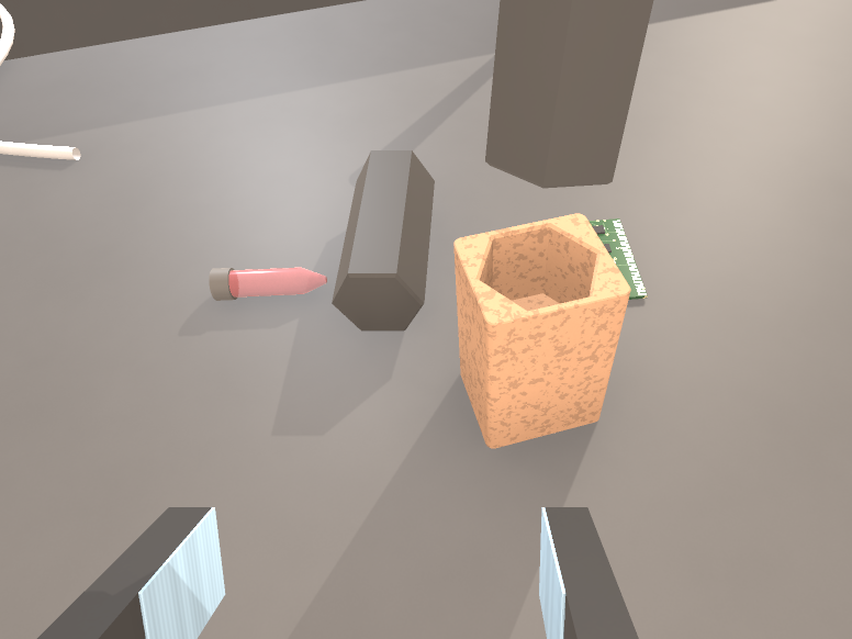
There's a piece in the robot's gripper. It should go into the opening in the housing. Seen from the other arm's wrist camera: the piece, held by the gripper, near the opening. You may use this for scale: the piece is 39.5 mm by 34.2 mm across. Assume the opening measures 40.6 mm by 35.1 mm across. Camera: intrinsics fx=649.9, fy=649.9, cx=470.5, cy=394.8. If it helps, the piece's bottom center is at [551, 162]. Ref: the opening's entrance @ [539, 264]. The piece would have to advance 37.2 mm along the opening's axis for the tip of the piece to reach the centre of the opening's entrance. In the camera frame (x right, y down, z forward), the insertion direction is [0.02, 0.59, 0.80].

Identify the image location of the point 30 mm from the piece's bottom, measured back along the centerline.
[571, 42]
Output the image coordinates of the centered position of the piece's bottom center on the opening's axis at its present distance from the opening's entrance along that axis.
[547, 163]
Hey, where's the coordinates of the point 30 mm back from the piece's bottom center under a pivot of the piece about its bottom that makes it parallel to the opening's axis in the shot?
[561, 52]
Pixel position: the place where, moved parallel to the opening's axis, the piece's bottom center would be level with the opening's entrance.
[542, 263]
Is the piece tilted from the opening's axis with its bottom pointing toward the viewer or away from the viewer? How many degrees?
Toward, 13°
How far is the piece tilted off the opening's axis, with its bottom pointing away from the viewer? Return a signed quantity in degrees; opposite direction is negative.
-13
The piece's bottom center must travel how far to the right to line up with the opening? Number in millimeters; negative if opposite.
-1.0
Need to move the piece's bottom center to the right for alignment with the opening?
No
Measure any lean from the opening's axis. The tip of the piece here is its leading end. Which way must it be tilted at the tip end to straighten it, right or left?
right
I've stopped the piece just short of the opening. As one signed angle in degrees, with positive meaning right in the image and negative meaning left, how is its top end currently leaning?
4°
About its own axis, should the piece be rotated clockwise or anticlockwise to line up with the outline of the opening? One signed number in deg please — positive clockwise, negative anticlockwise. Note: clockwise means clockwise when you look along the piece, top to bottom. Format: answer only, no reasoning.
1
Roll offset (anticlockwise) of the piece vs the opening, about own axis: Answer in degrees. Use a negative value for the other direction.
1
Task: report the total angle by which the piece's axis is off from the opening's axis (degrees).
14°
